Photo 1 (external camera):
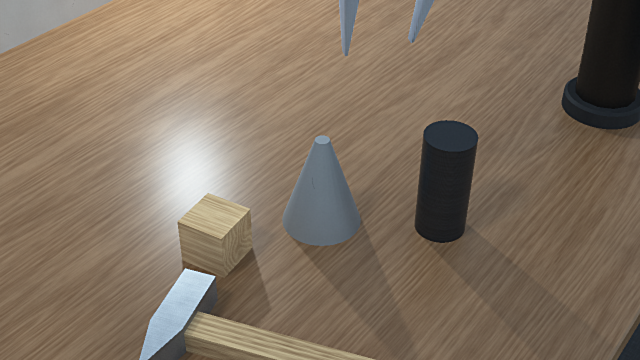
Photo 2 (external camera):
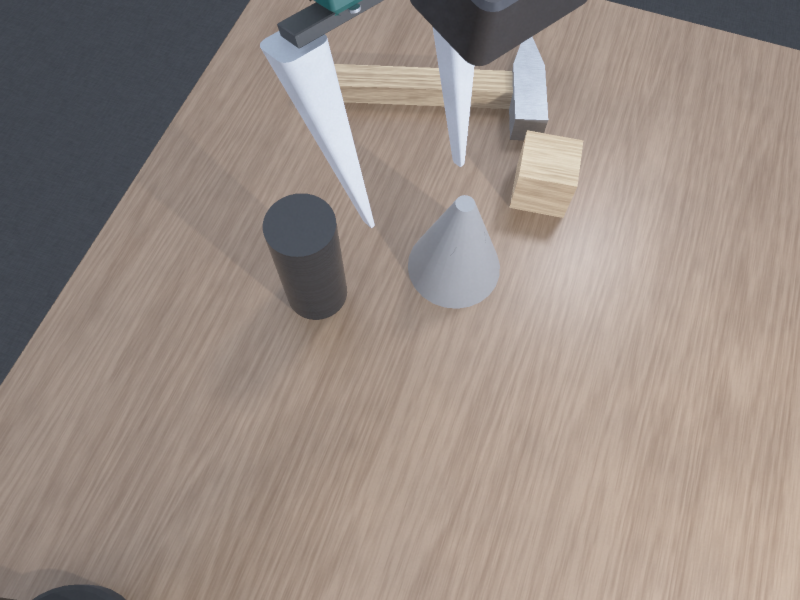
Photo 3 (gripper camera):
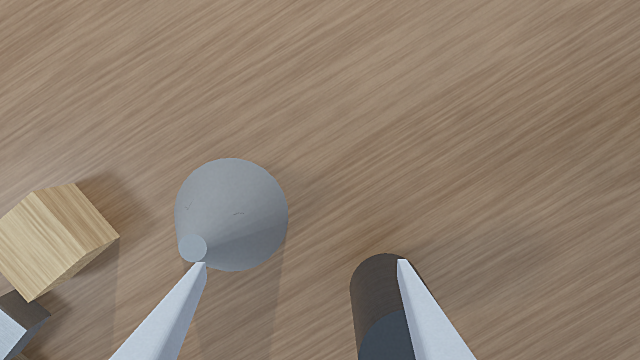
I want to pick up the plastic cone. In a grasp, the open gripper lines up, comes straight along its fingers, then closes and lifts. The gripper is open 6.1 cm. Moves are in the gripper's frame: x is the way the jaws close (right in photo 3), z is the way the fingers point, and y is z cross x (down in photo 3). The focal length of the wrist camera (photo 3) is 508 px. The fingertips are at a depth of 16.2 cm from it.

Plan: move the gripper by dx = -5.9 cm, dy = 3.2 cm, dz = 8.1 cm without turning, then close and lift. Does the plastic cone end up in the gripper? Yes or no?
Yes

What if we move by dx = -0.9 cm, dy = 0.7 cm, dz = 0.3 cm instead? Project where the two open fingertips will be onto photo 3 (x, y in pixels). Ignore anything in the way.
(182, 283) and (366, 280)

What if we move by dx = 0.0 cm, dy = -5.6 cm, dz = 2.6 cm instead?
(206, 79) and (391, 75)

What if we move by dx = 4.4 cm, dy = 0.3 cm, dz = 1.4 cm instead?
(342, 256) and (519, 253)

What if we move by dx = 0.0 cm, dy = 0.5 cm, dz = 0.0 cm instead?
(207, 283) and (396, 280)

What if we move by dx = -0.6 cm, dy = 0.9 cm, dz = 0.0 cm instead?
(191, 295) and (378, 292)

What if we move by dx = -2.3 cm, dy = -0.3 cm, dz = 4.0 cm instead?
(169, 211) and (324, 208)

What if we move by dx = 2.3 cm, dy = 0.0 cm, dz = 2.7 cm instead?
(283, 231) and (449, 228)

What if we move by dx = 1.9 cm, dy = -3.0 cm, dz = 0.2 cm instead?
(260, 180) and (463, 176)
